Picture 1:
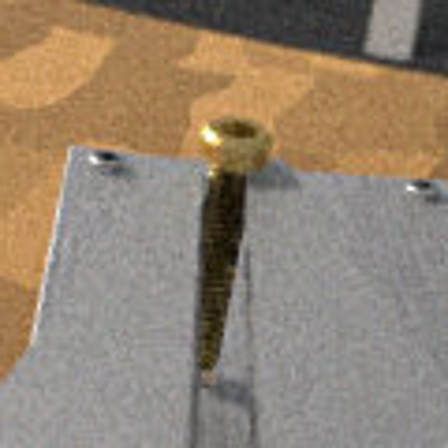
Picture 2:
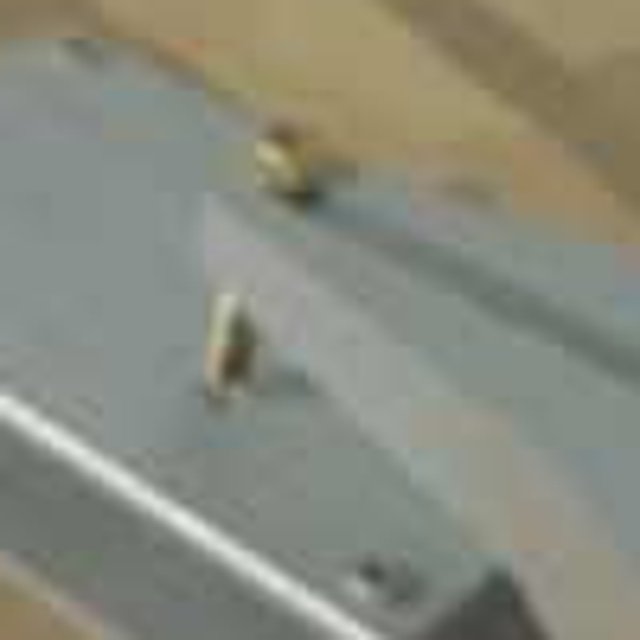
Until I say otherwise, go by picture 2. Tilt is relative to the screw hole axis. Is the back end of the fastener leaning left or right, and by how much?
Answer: Right, 2°

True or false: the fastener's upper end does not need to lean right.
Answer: true
